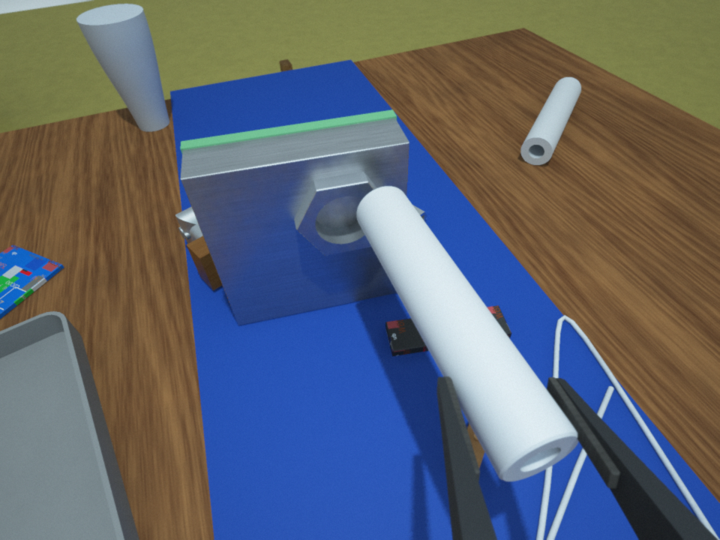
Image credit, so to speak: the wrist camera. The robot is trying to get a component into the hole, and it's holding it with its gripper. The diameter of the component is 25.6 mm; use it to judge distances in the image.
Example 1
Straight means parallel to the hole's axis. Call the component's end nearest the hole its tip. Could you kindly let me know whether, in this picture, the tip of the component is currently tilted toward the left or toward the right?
The tip is tilted toward the left.
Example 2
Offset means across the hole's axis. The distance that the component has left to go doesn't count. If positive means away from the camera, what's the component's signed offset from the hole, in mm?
-7.5 mm
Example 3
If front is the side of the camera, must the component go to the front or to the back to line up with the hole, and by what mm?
To the back, 7.5 mm.
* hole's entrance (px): (345, 221)
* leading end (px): (382, 209)
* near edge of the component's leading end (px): (375, 189)
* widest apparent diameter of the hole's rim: 60 px
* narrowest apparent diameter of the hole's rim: 46 px
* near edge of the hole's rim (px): (336, 198)
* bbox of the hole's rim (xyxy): [315, 196, 374, 243]
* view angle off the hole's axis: 41°
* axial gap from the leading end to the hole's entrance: 10.1 mm
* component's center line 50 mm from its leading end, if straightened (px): (414, 285)
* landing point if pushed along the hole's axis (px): (376, 196)
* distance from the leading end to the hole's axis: 20.2 mm
